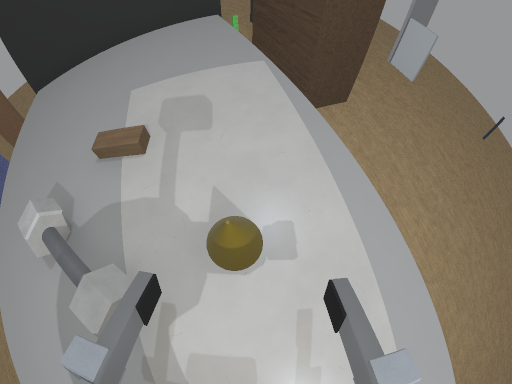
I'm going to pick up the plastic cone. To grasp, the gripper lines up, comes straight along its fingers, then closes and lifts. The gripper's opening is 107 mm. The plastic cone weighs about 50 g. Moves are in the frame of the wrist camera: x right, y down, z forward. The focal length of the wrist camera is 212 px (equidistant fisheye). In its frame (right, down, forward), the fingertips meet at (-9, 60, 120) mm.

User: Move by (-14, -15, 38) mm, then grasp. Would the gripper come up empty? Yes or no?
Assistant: Yes

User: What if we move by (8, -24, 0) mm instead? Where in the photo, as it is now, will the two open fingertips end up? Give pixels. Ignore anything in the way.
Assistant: (166, 249) and (340, 253)

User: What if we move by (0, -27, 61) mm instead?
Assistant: (185, 227) and (306, 231)
